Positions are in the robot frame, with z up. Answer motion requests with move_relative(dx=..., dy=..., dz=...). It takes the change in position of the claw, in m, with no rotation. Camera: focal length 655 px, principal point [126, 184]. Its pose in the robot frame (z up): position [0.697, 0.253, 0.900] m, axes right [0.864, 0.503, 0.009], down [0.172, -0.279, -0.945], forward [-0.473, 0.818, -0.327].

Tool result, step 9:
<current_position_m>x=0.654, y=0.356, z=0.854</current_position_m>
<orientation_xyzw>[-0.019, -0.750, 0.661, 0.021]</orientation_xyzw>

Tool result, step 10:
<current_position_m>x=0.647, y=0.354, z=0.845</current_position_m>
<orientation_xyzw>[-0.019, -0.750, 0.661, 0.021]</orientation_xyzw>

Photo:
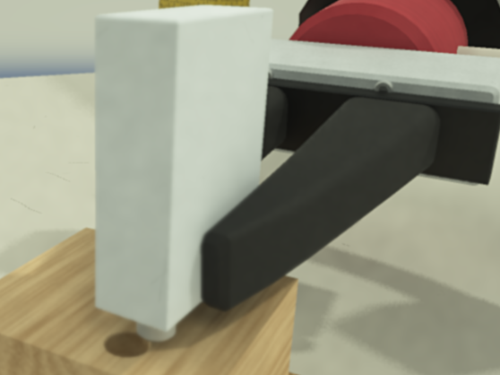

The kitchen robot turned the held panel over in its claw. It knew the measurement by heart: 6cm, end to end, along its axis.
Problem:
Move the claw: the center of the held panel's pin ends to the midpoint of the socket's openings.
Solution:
move_relative(dx=-0.004, dy=-0.005, dz=-0.001)
